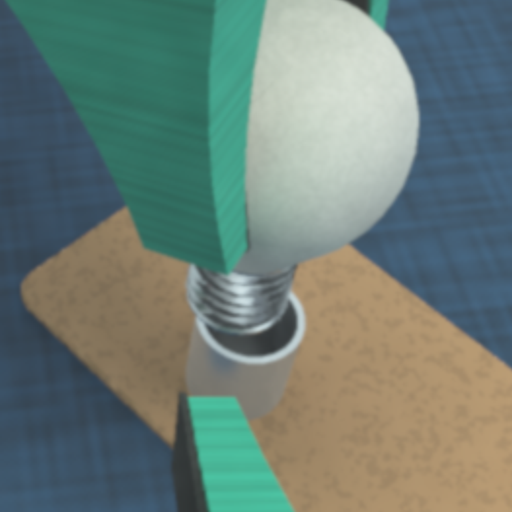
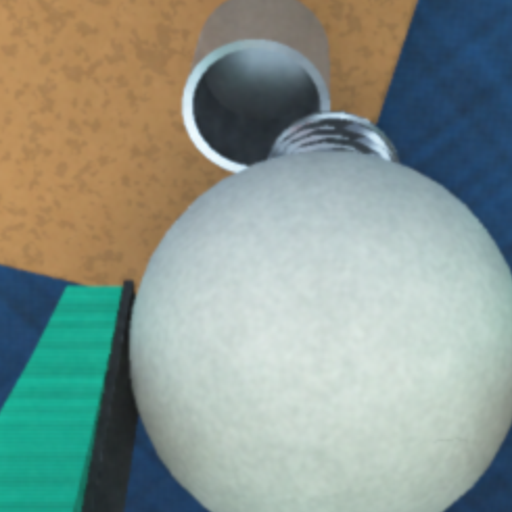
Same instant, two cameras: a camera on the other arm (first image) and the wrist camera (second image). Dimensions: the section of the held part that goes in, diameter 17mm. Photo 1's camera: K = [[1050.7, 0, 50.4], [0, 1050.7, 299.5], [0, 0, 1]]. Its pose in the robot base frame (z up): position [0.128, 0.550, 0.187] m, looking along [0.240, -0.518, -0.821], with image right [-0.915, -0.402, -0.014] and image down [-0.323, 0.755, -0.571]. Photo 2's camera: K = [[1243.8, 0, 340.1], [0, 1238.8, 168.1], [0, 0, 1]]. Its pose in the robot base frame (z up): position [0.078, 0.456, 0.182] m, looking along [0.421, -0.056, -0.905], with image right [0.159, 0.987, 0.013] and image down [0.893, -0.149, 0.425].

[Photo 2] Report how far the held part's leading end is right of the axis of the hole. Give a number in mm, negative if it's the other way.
10.3
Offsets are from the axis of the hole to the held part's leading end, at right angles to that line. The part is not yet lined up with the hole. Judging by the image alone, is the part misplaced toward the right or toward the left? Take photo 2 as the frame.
Toward the right
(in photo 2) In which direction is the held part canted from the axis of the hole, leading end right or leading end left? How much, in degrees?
1 degree right
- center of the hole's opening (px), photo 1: [250, 317]
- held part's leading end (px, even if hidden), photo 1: [235, 295]
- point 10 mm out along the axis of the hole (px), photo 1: [258, 285]
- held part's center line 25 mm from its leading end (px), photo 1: [259, 195]
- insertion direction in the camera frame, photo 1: [0.01, 0.57, 0.82]
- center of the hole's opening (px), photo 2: [256, 109]
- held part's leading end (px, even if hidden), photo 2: [333, 171]
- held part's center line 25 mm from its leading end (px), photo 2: [330, 273]
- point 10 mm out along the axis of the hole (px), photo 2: [252, 138]
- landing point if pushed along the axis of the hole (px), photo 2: [332, 112]
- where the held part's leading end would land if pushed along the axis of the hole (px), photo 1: [221, 355]
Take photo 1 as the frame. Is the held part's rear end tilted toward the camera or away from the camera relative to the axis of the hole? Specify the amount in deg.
1 degree away
